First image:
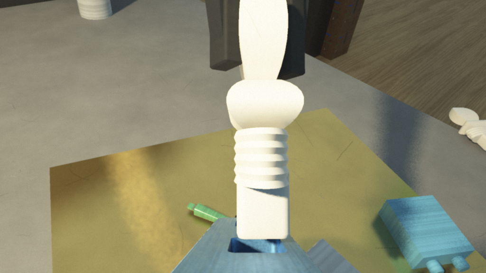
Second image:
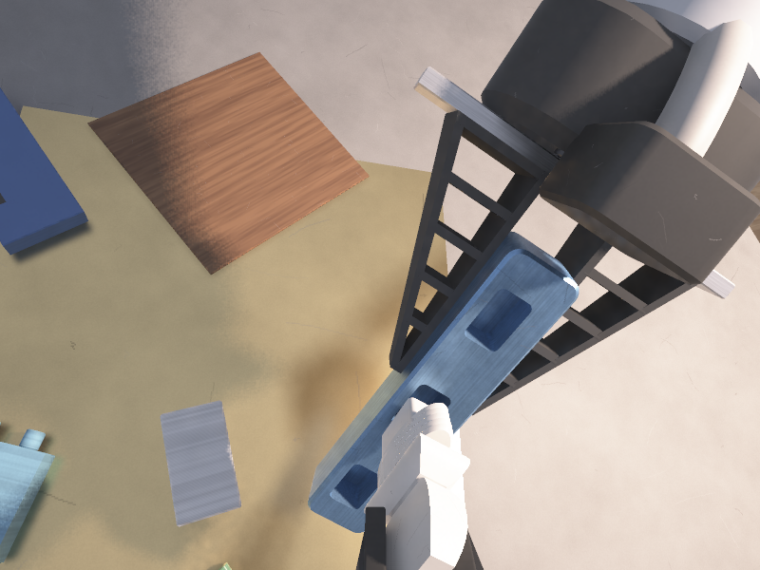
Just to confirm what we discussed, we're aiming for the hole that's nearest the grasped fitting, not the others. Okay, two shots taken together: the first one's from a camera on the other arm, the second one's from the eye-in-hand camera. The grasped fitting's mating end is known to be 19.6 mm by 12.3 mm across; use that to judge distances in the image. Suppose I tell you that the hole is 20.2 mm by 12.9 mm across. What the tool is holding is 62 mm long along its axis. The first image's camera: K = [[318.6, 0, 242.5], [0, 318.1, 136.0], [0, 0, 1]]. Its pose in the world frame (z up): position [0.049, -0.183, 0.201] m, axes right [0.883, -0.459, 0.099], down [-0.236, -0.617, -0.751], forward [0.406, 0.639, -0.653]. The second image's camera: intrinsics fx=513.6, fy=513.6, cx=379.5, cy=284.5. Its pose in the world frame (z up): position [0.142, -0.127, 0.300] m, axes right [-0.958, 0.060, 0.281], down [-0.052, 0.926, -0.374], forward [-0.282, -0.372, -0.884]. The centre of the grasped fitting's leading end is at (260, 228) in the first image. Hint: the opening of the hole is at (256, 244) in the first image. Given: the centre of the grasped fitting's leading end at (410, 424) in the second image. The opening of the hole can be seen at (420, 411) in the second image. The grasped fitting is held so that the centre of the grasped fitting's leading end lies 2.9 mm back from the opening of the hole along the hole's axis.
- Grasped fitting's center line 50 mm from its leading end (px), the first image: (259, 36)
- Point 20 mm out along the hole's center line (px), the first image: (255, 160)
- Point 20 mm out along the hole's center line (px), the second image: (421, 452)
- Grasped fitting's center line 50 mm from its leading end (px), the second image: (421, 539)
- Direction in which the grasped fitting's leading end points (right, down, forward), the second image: [0.00, -0.32, 0.95]
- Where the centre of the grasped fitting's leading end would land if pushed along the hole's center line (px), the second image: (410, 418)
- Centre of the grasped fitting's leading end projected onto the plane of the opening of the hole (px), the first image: (261, 240)
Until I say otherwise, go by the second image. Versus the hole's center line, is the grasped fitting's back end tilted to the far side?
No
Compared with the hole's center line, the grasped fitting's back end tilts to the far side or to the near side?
Near side
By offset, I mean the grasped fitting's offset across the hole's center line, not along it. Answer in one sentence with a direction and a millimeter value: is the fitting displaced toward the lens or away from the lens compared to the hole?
It is displaced 3.0 mm away from the lens.
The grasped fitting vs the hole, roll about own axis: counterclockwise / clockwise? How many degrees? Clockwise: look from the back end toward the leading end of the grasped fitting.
Counterclockwise, 2°
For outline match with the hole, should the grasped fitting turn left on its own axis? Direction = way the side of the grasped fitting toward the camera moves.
No
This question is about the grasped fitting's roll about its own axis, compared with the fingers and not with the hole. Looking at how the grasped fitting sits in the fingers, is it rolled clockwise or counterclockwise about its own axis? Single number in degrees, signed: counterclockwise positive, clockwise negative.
-31
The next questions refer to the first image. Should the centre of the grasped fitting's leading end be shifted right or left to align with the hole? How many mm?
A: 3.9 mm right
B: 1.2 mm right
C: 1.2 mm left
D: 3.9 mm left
C
